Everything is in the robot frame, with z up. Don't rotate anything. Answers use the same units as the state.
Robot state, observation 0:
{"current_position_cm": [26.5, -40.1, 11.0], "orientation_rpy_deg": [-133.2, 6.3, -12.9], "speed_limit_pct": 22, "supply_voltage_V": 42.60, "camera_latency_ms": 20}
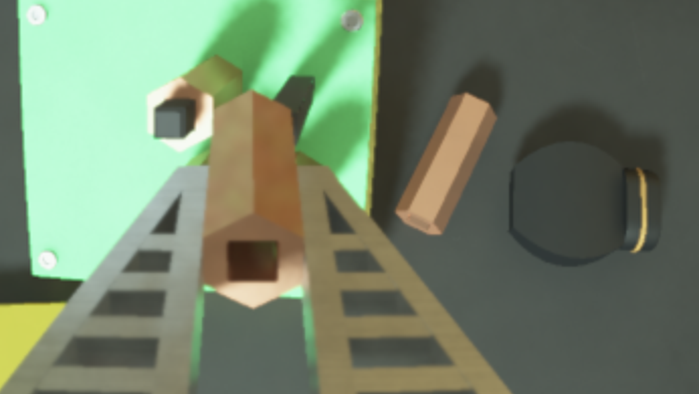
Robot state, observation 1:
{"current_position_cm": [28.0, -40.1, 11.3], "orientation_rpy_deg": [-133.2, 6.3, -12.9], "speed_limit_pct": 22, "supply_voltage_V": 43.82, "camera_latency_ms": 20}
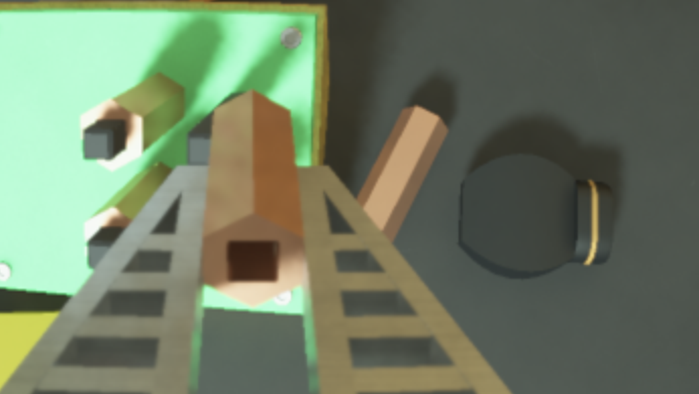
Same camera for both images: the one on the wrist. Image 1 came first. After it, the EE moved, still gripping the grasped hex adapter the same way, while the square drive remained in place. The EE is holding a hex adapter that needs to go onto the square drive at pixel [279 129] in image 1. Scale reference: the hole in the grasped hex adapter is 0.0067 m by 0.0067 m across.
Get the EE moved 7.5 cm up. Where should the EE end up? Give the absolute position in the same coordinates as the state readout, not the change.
[28.0, -40.1, 18.8]
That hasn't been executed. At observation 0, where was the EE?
[26.5, -40.1, 11.0]
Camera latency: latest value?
20 ms
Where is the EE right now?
[28.0, -40.1, 11.3]
